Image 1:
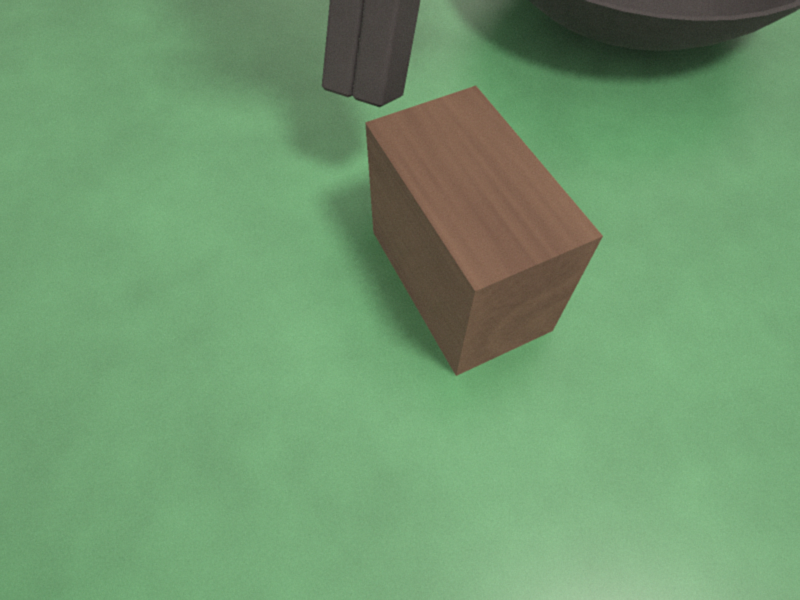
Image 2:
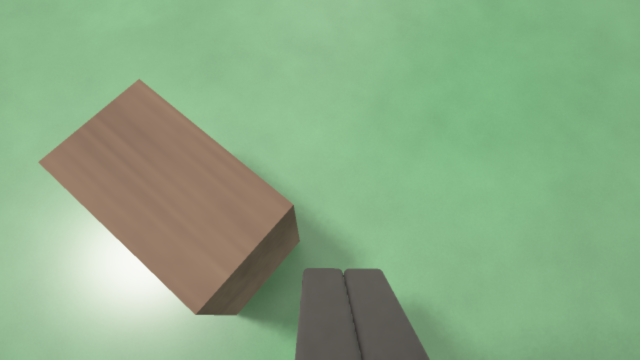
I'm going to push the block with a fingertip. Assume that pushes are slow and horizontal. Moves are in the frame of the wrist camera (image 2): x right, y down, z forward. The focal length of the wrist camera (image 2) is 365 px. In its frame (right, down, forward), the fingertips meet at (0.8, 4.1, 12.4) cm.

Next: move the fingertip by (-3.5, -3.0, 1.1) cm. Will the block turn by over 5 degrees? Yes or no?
Yes
